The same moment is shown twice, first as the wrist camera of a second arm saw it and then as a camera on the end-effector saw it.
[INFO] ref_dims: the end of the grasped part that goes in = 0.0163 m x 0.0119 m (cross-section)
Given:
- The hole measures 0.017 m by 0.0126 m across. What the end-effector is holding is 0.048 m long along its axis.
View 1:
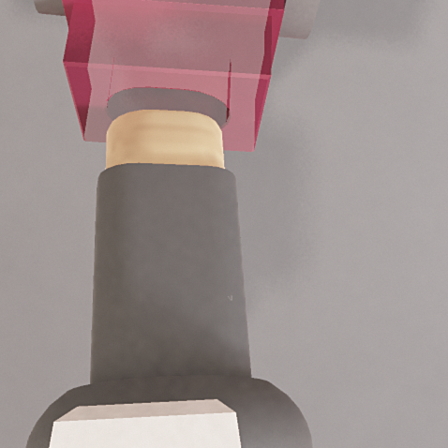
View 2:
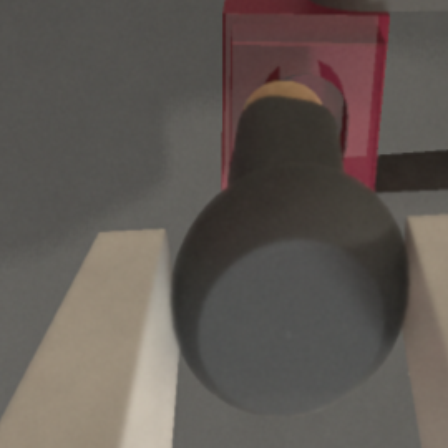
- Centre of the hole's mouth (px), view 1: (168, 113)
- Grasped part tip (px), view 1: (164, 130)
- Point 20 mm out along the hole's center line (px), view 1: (154, 253)
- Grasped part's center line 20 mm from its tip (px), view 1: (167, 268)
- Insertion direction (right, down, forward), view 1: [0.05, -0.87, 0.49]
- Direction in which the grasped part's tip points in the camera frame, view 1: [-0.06, -0.86, 0.50]
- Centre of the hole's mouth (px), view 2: (303, 132)
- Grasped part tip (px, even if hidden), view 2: (279, 130)
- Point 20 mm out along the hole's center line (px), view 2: (308, 187)
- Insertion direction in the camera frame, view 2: [0.04, -0.52, 0.85]
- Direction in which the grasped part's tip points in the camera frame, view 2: [0.02, -0.60, 0.80]
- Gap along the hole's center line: 1 mm
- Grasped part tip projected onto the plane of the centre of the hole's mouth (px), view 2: (279, 128)
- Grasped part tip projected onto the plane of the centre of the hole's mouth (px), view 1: (165, 124)
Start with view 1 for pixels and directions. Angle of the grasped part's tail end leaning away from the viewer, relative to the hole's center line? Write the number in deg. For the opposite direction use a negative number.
-1
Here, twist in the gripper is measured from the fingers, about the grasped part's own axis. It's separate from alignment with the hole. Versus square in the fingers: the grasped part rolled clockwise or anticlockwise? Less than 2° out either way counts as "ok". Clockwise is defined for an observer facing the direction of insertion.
Clockwise
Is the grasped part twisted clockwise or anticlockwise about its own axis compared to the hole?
Clockwise
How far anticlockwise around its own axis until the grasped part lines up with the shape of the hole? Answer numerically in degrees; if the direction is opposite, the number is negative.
9
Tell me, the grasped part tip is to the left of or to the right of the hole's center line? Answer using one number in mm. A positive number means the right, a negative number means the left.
0
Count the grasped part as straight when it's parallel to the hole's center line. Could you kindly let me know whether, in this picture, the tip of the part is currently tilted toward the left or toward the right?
The tip is tilted toward the left.
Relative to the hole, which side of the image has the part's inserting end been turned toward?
Left
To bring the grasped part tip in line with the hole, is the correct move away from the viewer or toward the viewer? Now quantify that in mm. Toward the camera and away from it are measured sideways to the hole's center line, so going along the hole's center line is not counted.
4 mm toward
